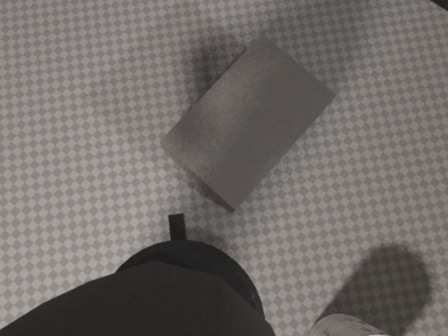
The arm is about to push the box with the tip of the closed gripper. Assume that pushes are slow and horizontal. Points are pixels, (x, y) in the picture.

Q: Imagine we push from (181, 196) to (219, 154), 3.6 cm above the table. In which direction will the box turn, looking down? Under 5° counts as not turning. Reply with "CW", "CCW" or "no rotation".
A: no rotation
